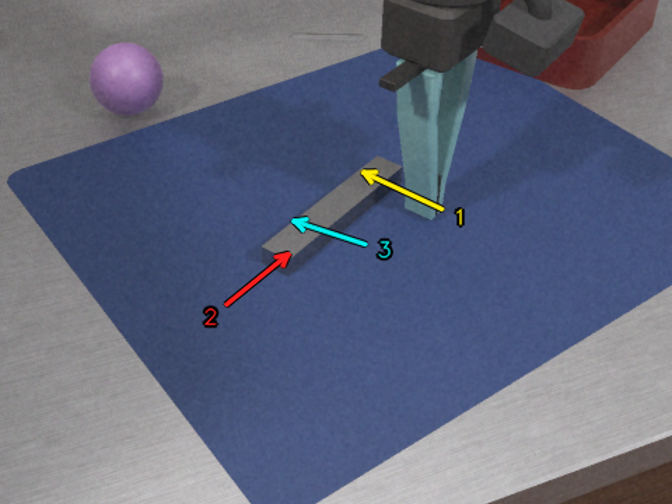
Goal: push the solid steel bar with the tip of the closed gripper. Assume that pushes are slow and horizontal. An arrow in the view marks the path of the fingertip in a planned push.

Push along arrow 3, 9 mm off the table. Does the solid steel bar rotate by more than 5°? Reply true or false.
true
